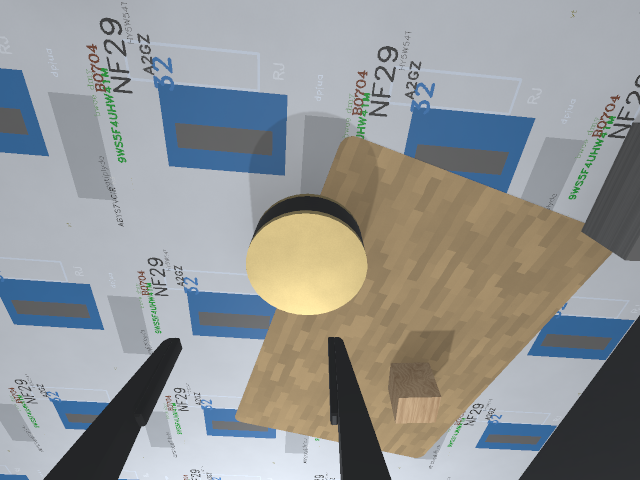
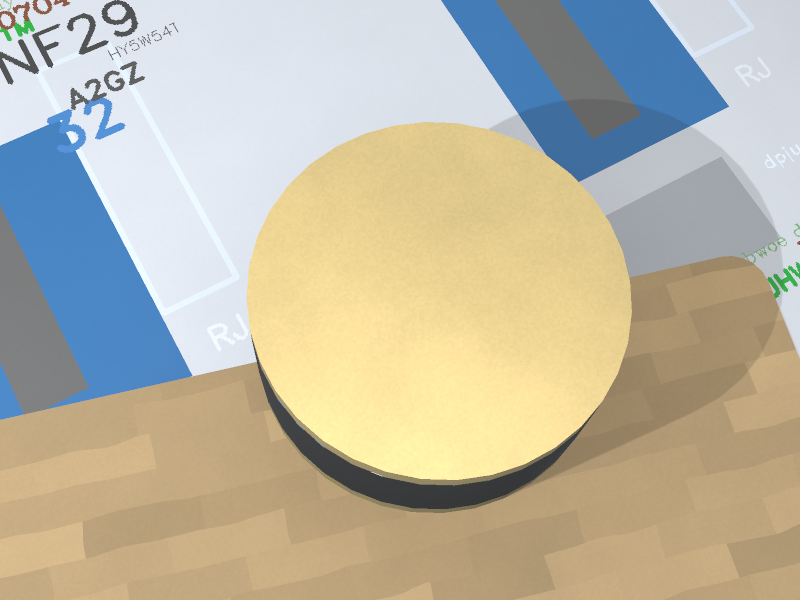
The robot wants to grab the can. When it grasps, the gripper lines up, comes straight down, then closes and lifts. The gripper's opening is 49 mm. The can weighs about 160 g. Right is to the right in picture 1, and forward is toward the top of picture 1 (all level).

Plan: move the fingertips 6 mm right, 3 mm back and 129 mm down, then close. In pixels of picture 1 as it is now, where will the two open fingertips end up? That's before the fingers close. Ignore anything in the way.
(260, 201) and (331, 201)

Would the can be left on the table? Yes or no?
Yes

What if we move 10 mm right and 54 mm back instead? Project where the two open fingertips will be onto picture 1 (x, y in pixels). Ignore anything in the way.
(231, 436) and (349, 435)

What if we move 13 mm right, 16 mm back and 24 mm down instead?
(241, 326) and (357, 325)
